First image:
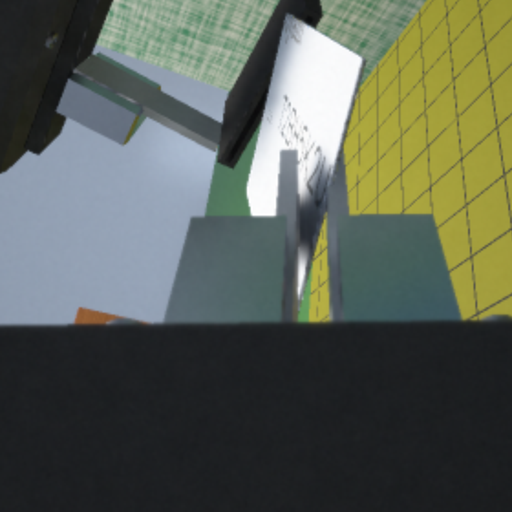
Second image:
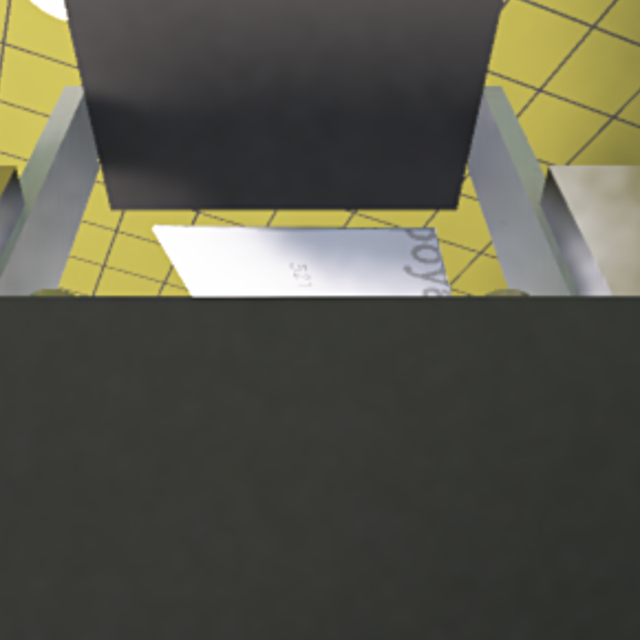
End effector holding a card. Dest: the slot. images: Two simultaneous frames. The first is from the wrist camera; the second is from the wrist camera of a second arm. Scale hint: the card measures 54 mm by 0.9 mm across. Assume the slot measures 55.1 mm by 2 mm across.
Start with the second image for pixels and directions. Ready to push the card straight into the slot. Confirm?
Not yet. Swing the card's tail end 16 deg left, pivoting on its tip. Twist it 14 deg clockwise, as seen from its tail end. Then guide it straight in.

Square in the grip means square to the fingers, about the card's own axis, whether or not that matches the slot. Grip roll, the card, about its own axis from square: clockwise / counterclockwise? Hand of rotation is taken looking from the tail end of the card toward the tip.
clockwise

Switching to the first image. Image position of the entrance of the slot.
(266, 94)

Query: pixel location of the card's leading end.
(266, 105)

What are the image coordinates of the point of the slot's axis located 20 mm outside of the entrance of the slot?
(266, 126)

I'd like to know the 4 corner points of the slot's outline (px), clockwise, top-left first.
(307, 16), (313, 19), (231, 162), (225, 159)

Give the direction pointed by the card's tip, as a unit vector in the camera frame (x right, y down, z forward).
[-0.17, -0.33, 0.93]

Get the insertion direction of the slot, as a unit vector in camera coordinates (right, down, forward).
[-0.05, -0.56, 0.83]

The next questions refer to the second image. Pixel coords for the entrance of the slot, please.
(283, 199)

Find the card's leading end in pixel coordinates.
(284, 227)

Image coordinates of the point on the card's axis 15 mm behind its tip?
(305, 277)

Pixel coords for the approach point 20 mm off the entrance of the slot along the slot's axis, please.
(284, 271)

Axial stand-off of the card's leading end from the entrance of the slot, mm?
7.5 mm

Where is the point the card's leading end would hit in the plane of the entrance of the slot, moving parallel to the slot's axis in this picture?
(284, 199)

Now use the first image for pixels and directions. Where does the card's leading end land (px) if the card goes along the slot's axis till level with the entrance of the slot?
(267, 94)
